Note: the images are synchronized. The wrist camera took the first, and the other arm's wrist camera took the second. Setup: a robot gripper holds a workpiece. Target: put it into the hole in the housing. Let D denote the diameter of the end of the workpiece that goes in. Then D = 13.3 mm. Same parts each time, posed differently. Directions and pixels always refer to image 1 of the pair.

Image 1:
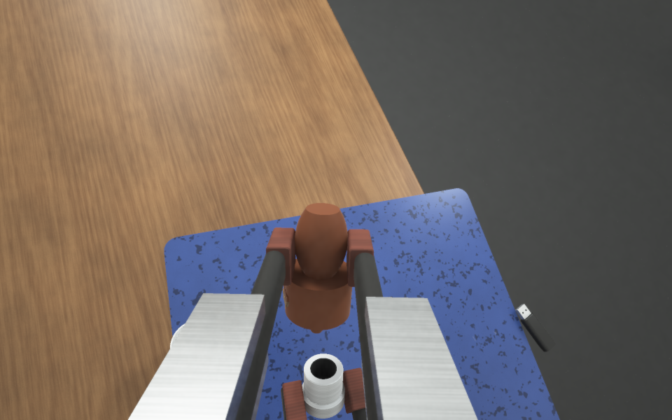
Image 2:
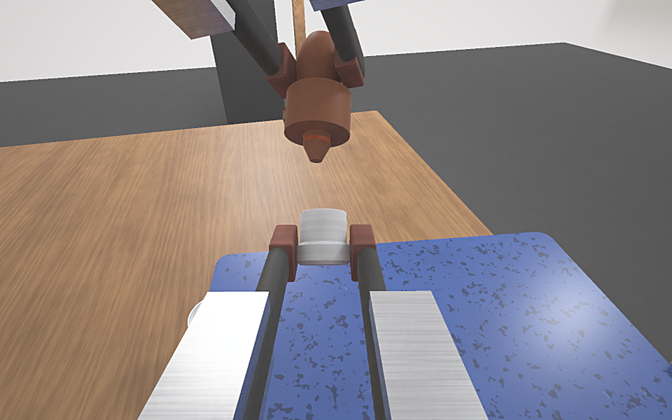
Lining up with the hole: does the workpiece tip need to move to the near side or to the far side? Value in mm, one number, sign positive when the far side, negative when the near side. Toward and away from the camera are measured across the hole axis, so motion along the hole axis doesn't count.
0
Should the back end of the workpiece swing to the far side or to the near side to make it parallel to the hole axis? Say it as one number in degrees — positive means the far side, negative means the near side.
-1
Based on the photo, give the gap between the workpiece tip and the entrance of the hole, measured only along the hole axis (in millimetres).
26

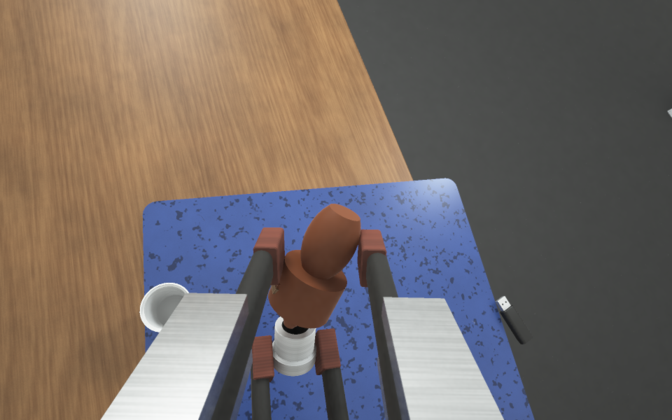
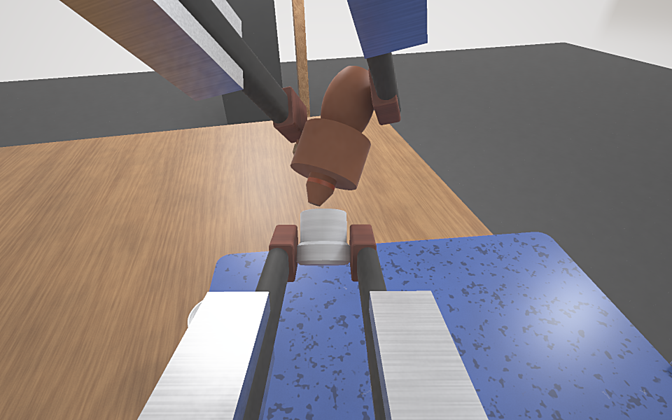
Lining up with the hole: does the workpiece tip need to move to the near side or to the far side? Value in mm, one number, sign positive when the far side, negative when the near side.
4
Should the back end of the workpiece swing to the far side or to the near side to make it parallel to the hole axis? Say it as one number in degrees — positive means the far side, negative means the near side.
-1
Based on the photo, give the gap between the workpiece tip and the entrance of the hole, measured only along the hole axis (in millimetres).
3

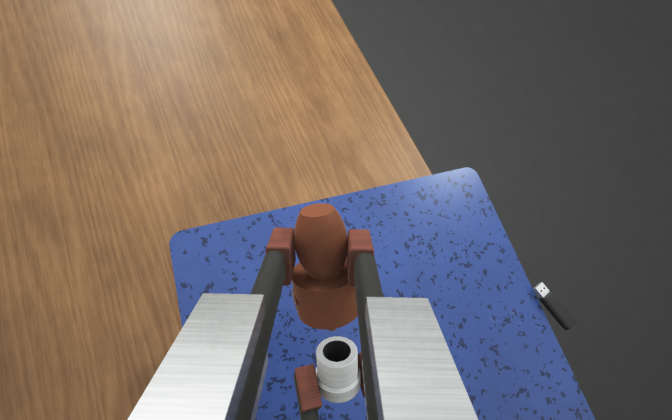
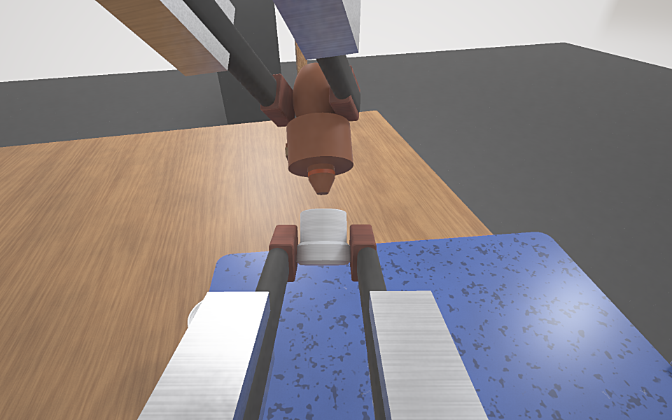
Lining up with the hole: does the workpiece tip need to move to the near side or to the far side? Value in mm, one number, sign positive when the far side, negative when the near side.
-6
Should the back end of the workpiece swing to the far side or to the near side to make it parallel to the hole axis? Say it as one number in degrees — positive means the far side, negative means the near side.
1
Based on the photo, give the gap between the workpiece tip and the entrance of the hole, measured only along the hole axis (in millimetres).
11

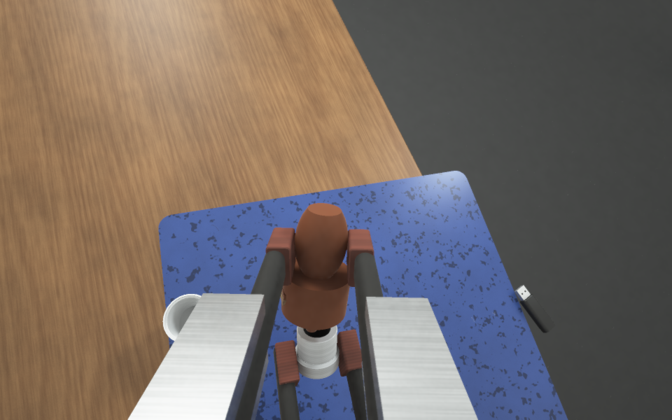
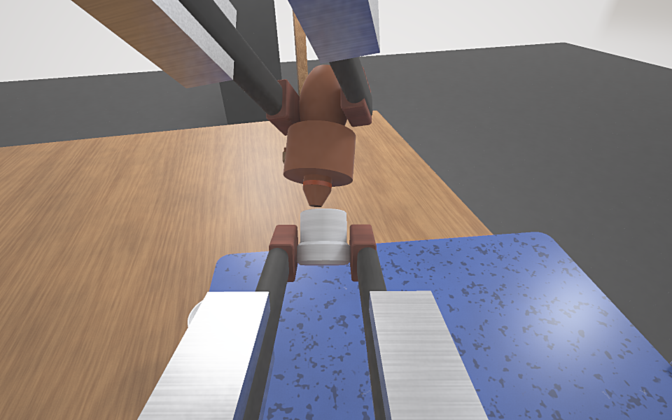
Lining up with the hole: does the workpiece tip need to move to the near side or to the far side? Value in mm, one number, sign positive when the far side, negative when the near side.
3
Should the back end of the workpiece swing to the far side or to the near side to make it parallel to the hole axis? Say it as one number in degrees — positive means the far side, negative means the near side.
0
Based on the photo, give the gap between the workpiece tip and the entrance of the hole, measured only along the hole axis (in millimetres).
3
